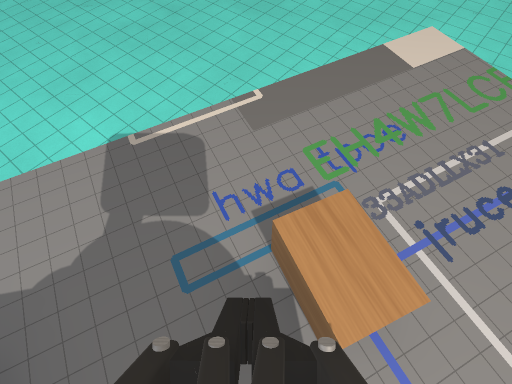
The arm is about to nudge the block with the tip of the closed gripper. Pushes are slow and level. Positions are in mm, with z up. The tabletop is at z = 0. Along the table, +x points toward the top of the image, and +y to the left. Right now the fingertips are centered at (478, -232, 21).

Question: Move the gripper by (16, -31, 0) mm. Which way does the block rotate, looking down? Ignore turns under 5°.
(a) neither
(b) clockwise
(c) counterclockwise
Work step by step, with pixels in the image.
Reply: The push goes from (249, 316) to (325, 274).
In the image, it goes mostly right.
The center of mass is at (337, 270). Projected to the push's height, it's at (339, 266).
The push's line passes through the center of mass.
Pushing right, through the center of mass, slides it with almost no turn.
Answer: a

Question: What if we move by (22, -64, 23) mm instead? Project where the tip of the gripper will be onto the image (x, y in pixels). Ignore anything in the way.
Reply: (427, 237)

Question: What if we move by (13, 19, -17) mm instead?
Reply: (209, 293)

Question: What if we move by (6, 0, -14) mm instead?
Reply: (250, 307)

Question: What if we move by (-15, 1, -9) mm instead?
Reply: (246, 363)

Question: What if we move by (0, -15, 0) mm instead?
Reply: (288, 316)

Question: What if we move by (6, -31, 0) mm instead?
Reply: (327, 299)
